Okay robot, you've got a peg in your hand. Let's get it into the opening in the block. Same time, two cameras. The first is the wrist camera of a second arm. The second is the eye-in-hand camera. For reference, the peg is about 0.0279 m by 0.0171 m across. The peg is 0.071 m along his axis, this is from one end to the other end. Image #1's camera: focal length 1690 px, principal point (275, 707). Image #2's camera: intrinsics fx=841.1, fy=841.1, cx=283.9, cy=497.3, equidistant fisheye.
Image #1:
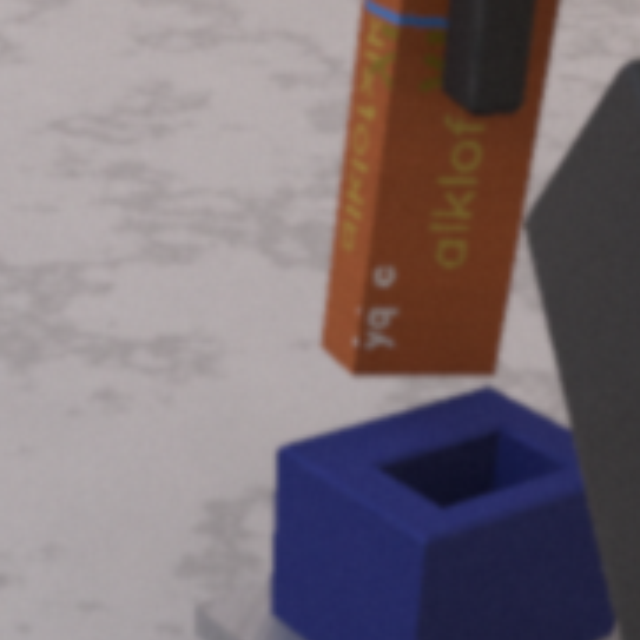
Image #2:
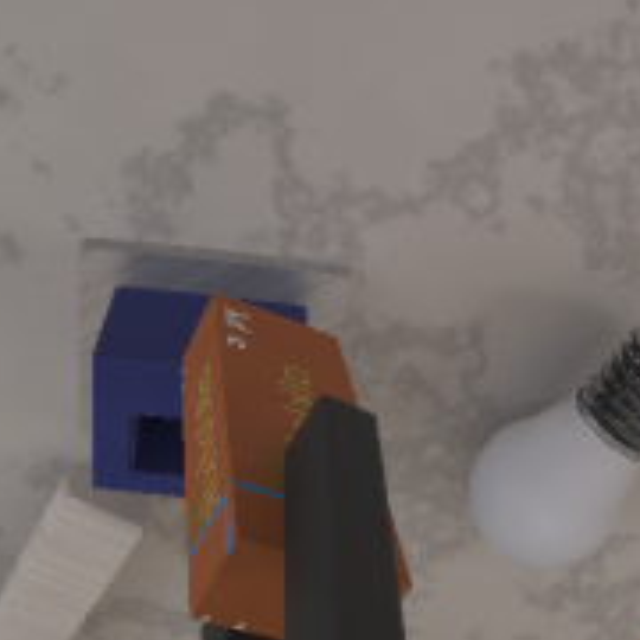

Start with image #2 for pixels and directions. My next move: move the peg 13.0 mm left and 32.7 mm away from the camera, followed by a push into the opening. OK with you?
Not yet. Swing the peg's rear end 6° left, pivoting on its tip. Roll it 18° counterclockwise, as seen from its rear end. Then make that move, and slide it straight in.
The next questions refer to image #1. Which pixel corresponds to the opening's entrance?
(473, 464)
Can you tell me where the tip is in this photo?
(407, 360)
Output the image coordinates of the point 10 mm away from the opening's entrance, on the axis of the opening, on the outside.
(479, 409)
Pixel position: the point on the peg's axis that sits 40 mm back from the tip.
(440, 135)
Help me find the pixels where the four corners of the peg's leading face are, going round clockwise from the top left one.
(320, 345), (458, 345), (495, 375), (352, 377)
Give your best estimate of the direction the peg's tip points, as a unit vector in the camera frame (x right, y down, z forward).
[-0.10, 0.86, 0.49]
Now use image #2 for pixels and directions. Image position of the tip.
(259, 347)
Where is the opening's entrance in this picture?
(190, 451)
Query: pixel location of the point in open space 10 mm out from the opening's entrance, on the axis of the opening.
(187, 479)
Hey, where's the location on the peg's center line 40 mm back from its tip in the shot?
(279, 467)
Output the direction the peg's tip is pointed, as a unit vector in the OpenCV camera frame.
[-0.11, -0.66, 0.75]
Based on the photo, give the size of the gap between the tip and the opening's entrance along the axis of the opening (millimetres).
3.6 mm
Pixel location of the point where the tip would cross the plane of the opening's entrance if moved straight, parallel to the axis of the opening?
(260, 338)
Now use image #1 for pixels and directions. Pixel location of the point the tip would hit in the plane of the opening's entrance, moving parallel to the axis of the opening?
(405, 378)
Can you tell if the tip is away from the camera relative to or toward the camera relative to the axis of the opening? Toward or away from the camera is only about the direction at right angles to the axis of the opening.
away
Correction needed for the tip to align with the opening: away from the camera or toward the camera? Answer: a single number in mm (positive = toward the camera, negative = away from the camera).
32.5
